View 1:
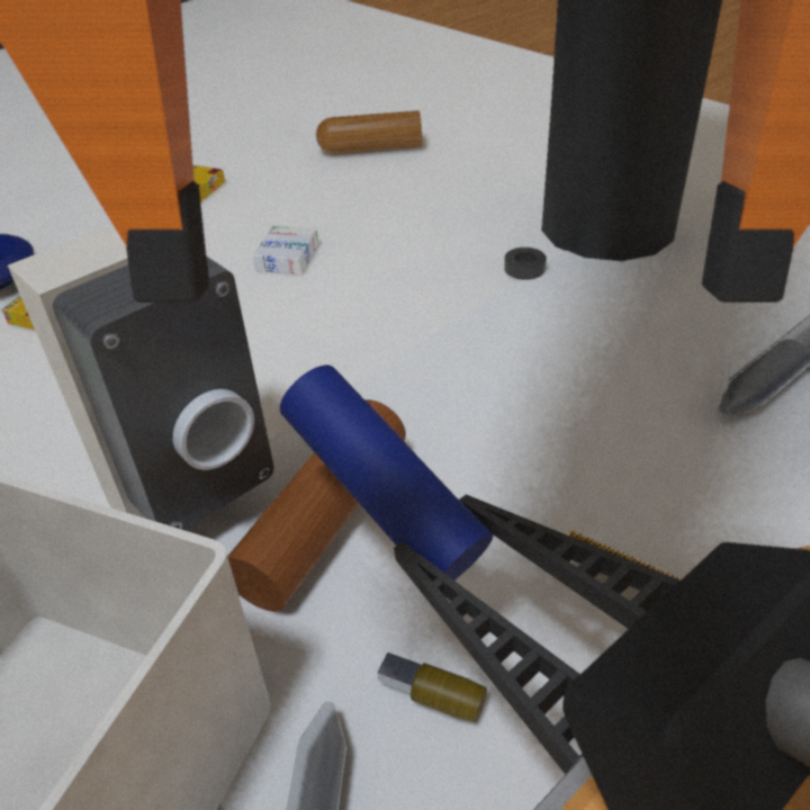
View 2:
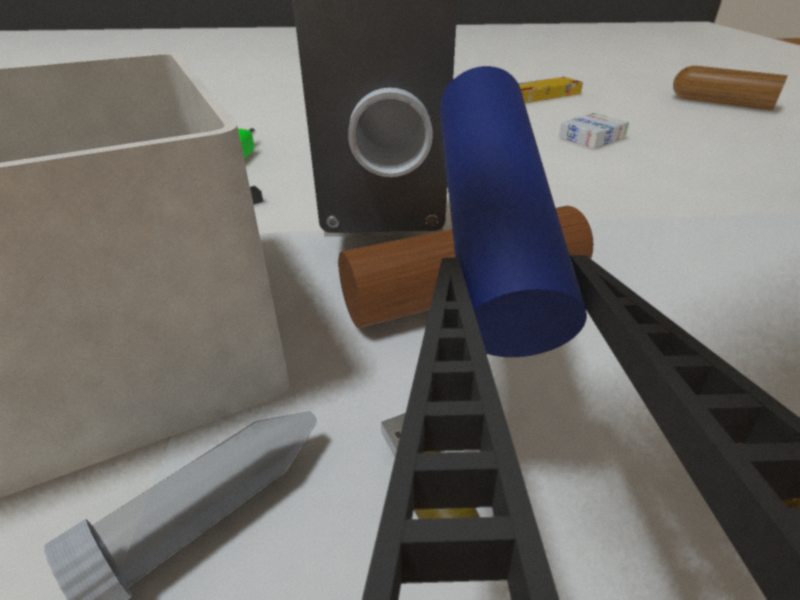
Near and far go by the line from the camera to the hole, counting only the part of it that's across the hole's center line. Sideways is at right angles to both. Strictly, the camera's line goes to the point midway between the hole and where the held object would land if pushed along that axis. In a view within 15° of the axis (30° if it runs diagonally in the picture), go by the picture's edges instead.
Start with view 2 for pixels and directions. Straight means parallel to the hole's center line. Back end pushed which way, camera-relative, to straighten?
Toward the camera.
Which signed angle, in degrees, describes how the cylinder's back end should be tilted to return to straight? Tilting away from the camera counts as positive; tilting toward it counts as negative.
-15°
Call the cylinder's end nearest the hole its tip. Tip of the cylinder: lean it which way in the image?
Left
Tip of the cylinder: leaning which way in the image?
Right
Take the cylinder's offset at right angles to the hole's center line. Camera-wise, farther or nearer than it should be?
Nearer
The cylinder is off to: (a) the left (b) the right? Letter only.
b
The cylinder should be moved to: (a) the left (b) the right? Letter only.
a
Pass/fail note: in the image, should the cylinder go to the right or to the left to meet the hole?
To the left
